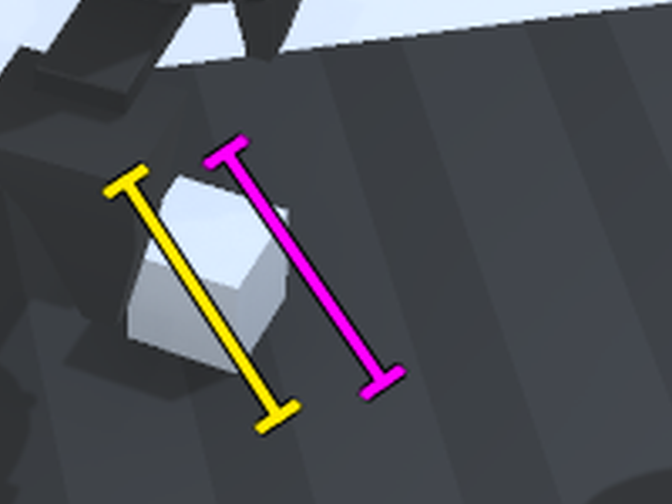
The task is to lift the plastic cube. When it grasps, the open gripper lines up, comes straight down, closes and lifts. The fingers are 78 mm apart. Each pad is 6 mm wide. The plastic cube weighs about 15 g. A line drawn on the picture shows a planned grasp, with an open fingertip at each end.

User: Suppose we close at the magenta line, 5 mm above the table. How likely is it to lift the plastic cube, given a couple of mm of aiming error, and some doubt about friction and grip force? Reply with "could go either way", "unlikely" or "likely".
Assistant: unlikely
